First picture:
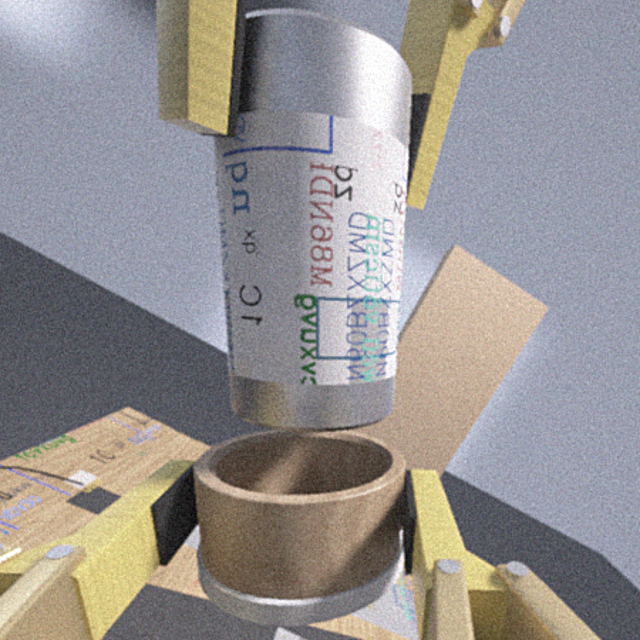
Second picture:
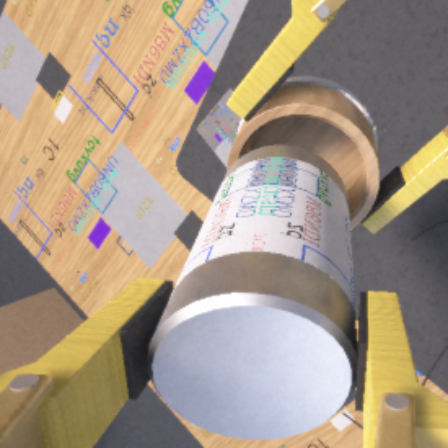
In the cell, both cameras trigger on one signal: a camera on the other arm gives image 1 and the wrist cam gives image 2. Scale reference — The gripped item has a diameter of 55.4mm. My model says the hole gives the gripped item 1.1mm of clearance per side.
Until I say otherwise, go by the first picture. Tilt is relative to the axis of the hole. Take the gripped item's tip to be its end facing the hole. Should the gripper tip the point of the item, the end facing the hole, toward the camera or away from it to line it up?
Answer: Toward the camera
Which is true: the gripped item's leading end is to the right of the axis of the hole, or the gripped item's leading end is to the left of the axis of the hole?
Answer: right
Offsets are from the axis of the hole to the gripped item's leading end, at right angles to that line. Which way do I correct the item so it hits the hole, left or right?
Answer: left
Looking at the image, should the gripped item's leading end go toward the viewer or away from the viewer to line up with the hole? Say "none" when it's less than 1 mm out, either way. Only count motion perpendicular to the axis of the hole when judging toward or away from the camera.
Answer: toward
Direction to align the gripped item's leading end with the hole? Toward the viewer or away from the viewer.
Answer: toward
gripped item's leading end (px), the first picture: (315, 409)
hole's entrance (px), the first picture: (304, 456)
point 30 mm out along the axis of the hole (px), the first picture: (303, 369)
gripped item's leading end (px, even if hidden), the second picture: (285, 203)
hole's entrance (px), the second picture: (304, 180)
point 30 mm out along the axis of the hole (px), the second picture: (299, 213)
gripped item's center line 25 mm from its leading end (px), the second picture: (280, 233)
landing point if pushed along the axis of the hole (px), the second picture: (288, 188)
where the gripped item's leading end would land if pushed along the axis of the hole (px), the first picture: (315, 448)
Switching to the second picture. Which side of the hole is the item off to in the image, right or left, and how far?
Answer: Left, 6.4 mm
